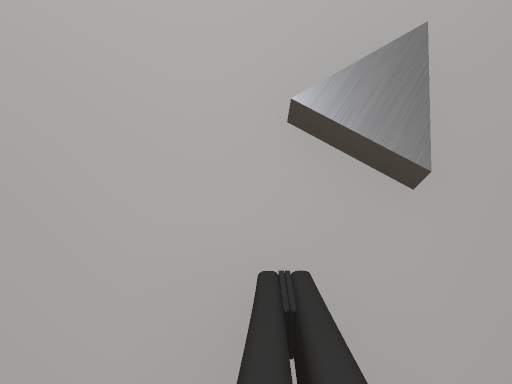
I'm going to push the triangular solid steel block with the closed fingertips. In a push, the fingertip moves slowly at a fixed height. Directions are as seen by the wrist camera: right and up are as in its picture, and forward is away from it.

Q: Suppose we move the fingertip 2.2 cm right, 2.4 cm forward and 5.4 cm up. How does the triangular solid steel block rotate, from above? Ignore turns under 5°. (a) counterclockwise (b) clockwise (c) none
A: b
